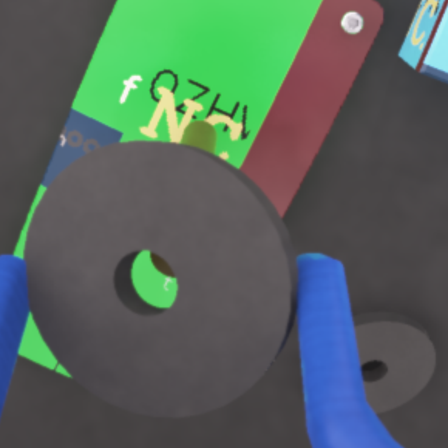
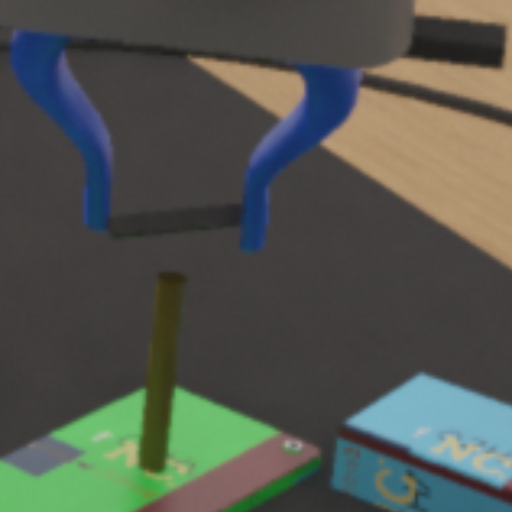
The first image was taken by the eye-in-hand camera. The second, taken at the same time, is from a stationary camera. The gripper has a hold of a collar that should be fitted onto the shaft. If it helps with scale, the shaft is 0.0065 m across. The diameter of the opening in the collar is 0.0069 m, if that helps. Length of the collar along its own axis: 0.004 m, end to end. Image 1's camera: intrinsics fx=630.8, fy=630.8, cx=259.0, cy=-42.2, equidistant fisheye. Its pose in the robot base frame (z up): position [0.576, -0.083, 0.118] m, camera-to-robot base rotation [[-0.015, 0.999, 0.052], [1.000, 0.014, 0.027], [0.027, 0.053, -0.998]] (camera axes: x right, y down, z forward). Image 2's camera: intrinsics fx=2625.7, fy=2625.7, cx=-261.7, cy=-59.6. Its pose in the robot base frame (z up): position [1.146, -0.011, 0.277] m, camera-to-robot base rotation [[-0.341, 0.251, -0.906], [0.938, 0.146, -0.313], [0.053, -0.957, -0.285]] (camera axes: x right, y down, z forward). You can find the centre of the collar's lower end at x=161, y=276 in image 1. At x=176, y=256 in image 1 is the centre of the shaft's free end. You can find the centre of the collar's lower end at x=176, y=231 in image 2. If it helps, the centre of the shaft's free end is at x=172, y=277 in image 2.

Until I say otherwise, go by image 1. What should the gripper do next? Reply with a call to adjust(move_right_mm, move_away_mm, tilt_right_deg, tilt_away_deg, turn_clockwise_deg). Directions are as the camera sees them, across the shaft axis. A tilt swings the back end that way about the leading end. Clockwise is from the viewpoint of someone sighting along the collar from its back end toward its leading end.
adjust(1.2, 2.7, 20, 18, 0)
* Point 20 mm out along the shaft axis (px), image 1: x=157, y=358
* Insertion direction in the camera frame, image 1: [-0.03, -0.05, 1.00]
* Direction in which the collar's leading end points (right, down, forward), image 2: [0.09, 0.98, -0.15]
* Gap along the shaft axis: 10 mm
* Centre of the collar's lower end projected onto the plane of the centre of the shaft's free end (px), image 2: x=172, y=271
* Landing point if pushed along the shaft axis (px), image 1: x=170, y=235
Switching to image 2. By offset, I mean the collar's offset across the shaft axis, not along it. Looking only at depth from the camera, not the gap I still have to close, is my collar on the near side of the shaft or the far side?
It's on the far side.
